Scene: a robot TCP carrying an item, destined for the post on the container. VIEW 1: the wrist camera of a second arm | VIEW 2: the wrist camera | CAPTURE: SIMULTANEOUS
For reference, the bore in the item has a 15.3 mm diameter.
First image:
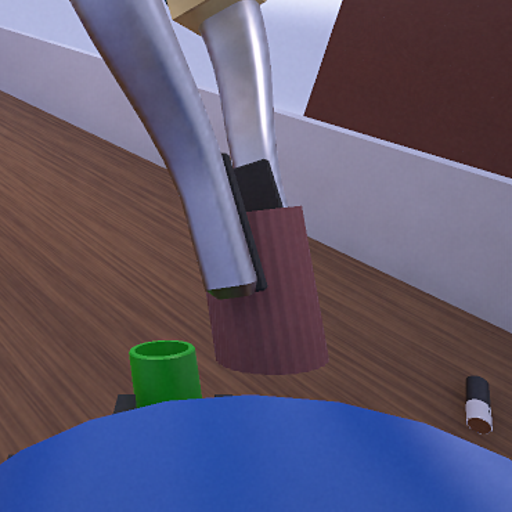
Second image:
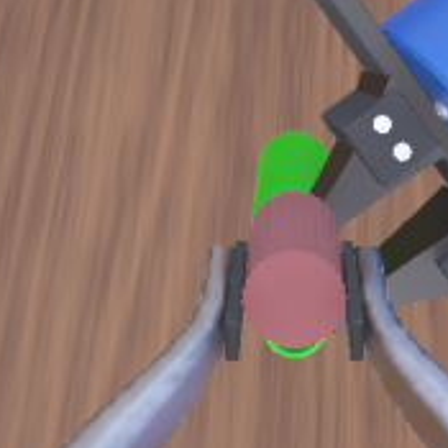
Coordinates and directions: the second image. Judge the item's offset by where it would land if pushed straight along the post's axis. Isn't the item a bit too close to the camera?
Yes
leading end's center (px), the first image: x=269, y=357
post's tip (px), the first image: x=161, y=348
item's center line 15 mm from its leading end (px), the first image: x=256, y=277
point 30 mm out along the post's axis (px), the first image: x=143, y=215
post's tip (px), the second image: x=294, y=329
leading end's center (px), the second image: x=294, y=232
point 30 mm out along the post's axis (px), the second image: x=294, y=422
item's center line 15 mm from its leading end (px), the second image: x=294, y=265
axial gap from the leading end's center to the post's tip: 0.2 mm
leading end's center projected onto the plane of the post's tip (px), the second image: x=294, y=231
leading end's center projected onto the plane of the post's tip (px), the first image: x=270, y=358
